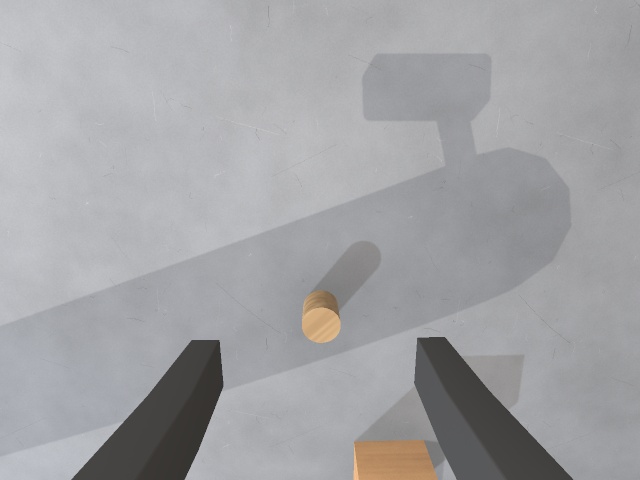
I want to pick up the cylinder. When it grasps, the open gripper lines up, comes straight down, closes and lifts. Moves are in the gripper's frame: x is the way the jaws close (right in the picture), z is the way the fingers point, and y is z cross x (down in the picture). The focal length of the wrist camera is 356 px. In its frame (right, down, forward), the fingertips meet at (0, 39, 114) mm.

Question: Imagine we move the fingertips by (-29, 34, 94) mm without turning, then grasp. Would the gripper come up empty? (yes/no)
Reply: yes

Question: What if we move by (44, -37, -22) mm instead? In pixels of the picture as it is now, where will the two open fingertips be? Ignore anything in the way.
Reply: (373, 279) and (636, 276)

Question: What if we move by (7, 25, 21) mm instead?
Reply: (258, 386) and (414, 384)

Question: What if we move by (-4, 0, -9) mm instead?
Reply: (201, 380) and (410, 378)

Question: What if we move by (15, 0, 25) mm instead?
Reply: (278, 324) and (437, 322)

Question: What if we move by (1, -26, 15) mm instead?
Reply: (231, 270) and (412, 268)
